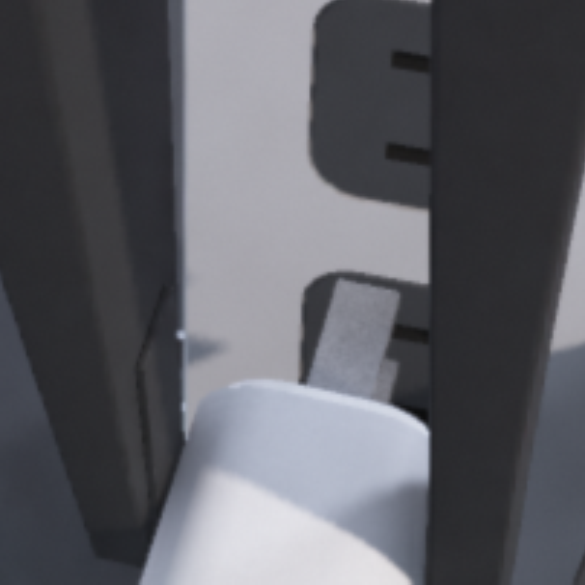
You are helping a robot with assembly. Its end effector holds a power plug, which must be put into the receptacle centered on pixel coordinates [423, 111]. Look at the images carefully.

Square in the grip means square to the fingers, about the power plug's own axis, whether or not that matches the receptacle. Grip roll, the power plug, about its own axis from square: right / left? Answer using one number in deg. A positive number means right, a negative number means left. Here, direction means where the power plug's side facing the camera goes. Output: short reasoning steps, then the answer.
Across its tip, its midline runs from [338, 316] to [400, 329]
Square in the fingers, that would run from [338, 316] to [400, 329]
So it's rolled about 0°
Final answer: 0

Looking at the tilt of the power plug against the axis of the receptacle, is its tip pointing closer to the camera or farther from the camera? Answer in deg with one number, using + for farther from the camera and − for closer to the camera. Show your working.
If it were straight, the power plug would be seen about 49° from end-on
It's seen about 59° from end-on
Its tail end leans 59 - 49 = 10° farther from the camera, so its tip points closer to the camera
Final answer: -10

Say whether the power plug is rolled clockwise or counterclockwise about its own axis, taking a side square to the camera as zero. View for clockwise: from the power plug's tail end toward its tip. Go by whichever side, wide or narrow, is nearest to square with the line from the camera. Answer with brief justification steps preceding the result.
Across its tip, its midline runs from [338, 316] to [400, 329]
Square to the camera, that would run from [339, 313] to [399, 331]
So it's rolled about 8° counterclockwise
Final answer: Counterclockwise

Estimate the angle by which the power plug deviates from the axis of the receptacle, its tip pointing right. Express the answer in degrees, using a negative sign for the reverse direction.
1

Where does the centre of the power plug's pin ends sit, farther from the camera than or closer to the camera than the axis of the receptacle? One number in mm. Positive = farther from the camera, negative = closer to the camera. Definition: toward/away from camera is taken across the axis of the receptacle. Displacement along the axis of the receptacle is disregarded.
18.1

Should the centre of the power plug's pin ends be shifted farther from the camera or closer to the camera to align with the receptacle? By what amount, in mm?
Closer, 18.1 mm
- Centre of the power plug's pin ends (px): [369, 322]

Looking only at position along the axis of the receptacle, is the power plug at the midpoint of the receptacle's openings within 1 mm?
No
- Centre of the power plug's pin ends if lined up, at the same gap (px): [400, 200]
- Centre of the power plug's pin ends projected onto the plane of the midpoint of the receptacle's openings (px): [393, 232]
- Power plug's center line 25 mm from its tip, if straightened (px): [317, 517]
